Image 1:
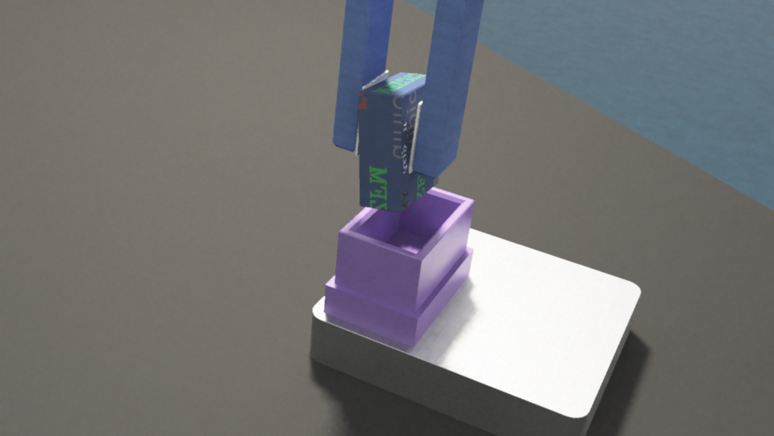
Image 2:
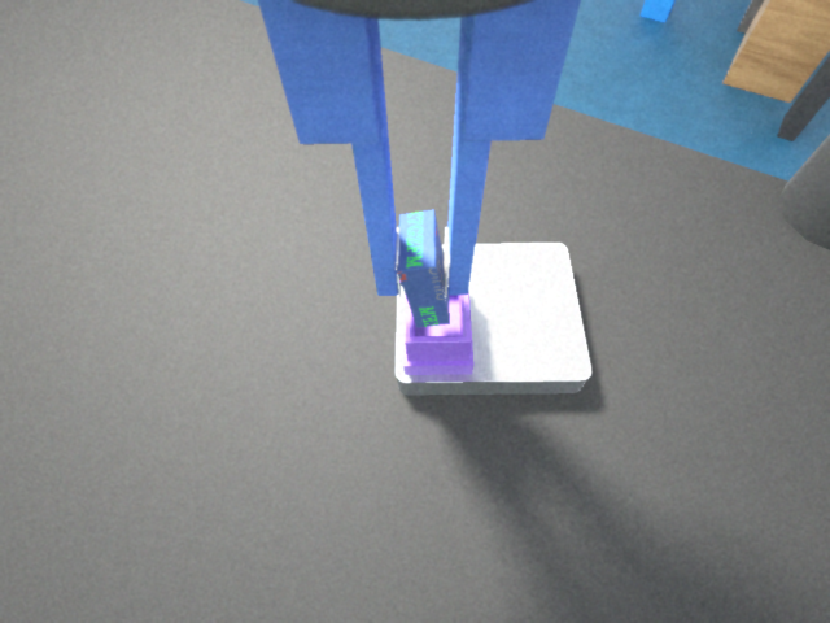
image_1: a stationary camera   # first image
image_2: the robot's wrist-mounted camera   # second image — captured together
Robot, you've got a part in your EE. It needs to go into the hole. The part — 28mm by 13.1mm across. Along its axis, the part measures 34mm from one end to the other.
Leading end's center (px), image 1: [400, 195]
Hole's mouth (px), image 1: [409, 214]
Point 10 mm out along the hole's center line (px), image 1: [413, 186]
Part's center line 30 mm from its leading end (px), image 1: [400, 97]
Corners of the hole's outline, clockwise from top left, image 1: [353, 229], [404, 182], [461, 201], [416, 251]
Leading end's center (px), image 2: [433, 298]
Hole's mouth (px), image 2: [437, 297]
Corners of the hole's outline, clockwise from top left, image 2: [413, 264], [459, 263], [463, 334], [412, 335]
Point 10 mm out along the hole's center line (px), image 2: [437, 285]
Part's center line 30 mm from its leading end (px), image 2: [418, 246]
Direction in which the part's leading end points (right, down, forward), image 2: [0.20, 0.58, 0.79]
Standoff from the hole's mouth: 9 mm
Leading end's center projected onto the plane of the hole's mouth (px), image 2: [433, 309]
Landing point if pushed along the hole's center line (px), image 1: [397, 220]
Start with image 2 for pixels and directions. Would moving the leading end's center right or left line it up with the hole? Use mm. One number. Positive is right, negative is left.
2
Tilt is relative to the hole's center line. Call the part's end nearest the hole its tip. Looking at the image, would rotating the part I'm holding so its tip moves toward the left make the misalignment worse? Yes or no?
No
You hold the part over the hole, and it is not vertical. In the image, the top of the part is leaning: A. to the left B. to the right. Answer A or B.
A
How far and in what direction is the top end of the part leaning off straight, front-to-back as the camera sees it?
6° away from the camera
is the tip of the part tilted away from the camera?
no
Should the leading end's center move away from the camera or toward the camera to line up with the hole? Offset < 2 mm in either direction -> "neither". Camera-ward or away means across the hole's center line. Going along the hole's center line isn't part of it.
Away
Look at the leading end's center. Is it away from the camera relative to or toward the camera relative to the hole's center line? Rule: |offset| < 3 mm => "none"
Toward
